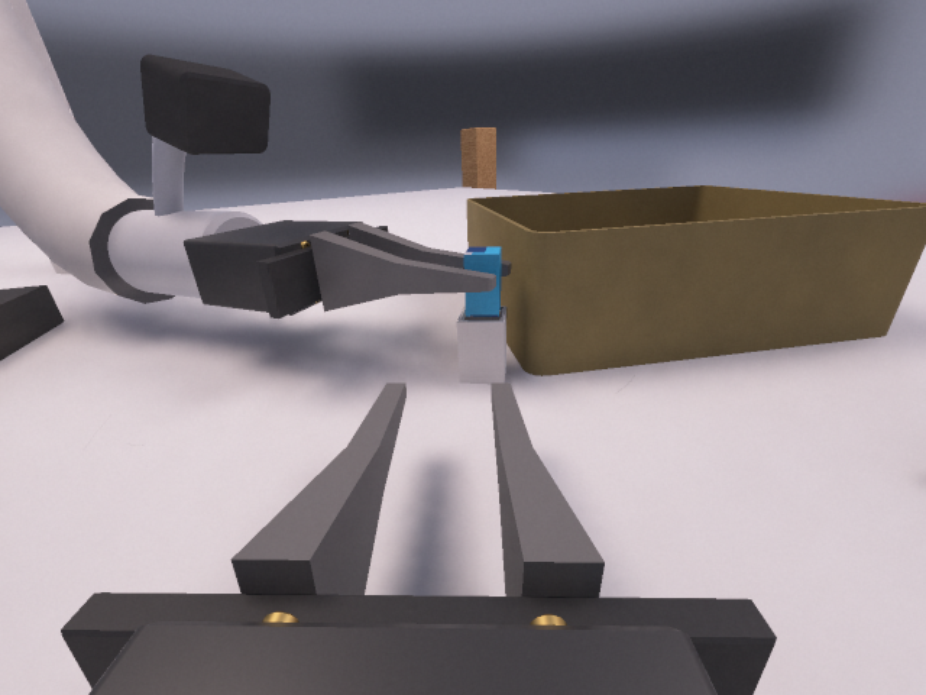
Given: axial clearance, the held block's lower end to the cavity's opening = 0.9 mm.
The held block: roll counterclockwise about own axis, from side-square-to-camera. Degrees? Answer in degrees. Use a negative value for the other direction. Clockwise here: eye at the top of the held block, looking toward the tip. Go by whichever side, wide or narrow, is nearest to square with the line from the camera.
-6

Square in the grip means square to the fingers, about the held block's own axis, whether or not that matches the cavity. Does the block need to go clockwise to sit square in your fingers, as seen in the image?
Yes

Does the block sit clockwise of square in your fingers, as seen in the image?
No

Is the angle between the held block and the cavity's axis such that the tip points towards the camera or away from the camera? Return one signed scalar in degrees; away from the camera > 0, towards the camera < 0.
0

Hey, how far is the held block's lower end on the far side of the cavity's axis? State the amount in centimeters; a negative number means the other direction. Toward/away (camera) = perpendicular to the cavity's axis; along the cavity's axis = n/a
0.00

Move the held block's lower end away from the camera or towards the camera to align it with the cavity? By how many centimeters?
0.00 cm

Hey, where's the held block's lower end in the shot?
[483, 311]

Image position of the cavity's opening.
[482, 313]

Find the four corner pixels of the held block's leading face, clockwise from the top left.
[470, 306], [499, 306], [497, 317], [466, 316]

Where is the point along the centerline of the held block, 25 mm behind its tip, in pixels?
[483, 256]

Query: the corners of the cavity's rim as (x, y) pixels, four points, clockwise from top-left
[468, 307], [501, 307], [498, 320], [463, 319]

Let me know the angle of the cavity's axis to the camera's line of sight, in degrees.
70 degrees

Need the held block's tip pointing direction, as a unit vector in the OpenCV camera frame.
[0.03, 0.91, 0.42]

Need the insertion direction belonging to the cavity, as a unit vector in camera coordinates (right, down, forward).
[0.04, 0.91, 0.42]

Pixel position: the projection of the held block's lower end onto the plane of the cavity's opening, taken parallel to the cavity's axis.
[483, 313]

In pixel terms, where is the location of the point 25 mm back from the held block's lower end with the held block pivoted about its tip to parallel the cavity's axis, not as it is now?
[482, 256]

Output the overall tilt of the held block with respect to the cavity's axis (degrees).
0 degrees
